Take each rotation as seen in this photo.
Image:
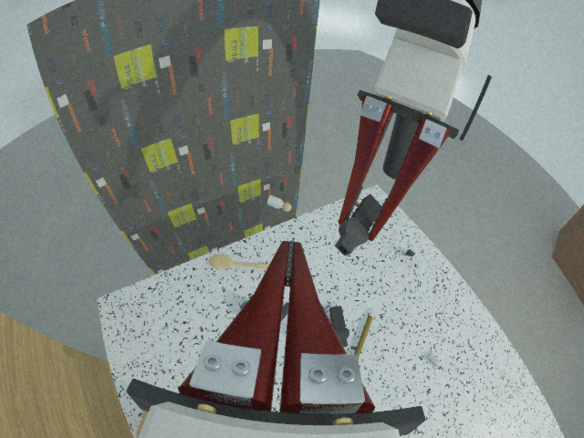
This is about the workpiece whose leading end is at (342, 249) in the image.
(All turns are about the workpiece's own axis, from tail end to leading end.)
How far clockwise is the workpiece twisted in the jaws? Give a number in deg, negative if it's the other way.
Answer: 28
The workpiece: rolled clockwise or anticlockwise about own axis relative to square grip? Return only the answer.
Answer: clockwise
